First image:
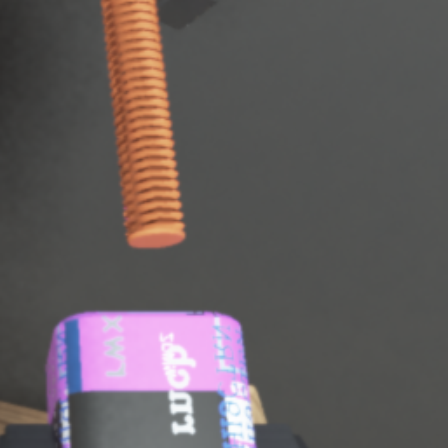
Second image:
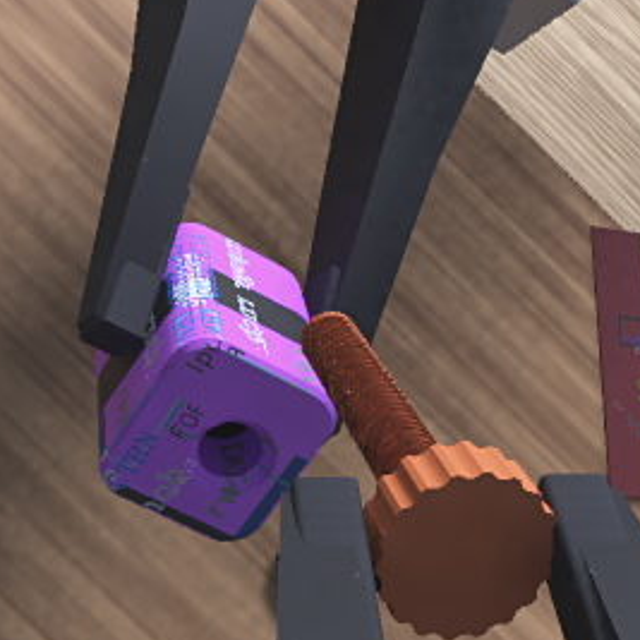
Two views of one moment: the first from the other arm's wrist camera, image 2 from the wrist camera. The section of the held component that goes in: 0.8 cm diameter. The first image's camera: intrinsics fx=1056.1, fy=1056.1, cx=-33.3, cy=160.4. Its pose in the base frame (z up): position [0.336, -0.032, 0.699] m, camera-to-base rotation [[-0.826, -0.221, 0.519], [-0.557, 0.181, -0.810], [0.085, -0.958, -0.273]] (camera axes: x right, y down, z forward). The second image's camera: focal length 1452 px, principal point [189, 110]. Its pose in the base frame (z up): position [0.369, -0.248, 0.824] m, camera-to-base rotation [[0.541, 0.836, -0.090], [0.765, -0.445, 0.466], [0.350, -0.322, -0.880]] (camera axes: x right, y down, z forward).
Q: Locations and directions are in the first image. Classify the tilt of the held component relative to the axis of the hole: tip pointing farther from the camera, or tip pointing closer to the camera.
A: farther
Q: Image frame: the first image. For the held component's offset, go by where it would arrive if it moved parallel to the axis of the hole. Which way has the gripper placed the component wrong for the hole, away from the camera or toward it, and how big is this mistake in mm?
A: Toward the camera, 24.7 mm.
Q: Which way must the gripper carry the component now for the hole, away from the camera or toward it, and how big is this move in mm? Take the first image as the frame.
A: Away from the camera, 24.7 mm.
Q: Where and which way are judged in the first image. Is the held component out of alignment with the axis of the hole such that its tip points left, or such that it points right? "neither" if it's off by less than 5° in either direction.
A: neither
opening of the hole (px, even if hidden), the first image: [120, 344]
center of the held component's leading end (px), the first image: [156, 240]
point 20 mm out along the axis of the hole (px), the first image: [112, 224]
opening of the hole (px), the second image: [231, 457]
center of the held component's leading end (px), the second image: [328, 338]
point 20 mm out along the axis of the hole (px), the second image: [247, 550]
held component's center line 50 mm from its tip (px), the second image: [467, 556]
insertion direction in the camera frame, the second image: [-0.08, -0.37, 0.92]
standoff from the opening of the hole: 6.1 mm
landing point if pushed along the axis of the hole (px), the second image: [320, 314]
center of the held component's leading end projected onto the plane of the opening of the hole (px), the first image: [159, 283]
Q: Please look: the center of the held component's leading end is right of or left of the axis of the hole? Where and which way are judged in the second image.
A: right
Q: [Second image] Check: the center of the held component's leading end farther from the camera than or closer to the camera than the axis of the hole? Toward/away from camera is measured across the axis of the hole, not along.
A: closer
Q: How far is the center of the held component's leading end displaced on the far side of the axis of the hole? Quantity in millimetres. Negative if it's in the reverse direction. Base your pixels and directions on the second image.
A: -19.3
